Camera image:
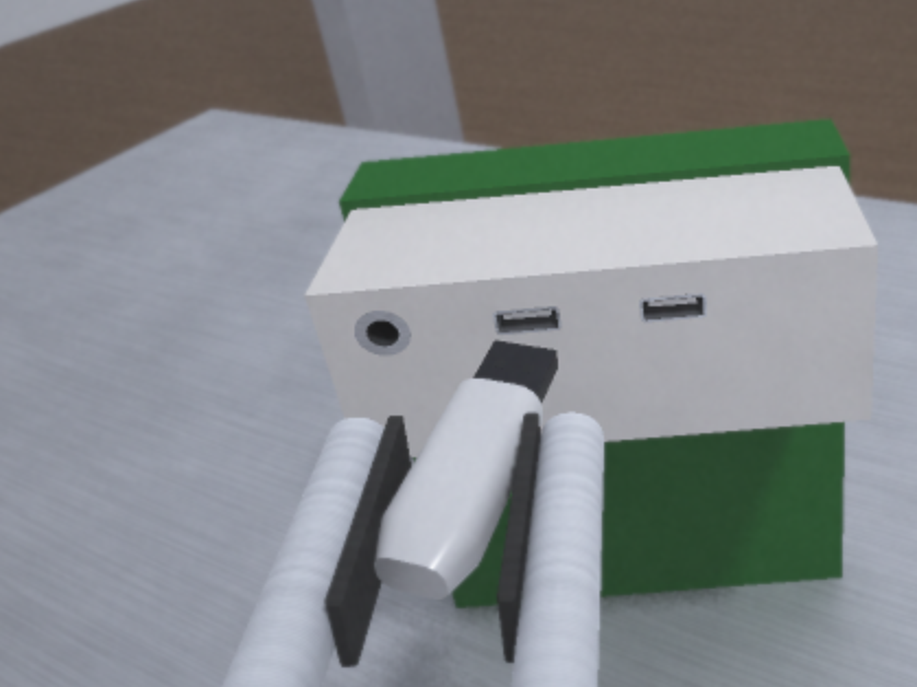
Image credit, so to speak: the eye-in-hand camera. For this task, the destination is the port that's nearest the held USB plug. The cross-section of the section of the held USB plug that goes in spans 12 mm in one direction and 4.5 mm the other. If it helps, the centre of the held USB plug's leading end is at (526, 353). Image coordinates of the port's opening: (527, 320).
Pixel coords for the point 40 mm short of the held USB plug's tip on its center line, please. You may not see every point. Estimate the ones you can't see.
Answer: (427, 546)

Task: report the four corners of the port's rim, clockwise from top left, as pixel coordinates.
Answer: (495, 313), (555, 308), (558, 327), (499, 332)

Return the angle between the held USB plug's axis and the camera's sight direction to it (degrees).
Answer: 48.3 deg

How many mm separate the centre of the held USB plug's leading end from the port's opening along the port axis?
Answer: 18.0 mm

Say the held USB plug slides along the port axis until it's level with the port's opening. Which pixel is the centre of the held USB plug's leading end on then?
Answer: (535, 293)

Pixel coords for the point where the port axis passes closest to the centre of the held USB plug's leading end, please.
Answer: (517, 381)

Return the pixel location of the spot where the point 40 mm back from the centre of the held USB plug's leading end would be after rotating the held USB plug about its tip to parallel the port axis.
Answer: (498, 541)

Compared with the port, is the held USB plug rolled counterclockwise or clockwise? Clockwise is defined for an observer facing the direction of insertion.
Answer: clockwise

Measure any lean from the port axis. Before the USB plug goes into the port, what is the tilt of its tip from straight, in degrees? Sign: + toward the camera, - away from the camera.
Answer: +6.6°

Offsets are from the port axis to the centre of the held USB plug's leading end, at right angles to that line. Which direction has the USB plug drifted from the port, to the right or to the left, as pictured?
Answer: It has drifted to the right.

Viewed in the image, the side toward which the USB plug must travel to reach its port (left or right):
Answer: Left

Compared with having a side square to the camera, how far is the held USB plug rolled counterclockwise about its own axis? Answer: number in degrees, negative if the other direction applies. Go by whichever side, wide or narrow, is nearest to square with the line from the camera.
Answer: 24.7

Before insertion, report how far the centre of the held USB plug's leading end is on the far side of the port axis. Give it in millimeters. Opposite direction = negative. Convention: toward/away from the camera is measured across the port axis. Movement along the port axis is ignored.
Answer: -6.9

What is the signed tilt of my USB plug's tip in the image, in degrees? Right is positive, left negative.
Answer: 14.2°

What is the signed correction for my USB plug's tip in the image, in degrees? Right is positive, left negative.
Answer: -14.2°
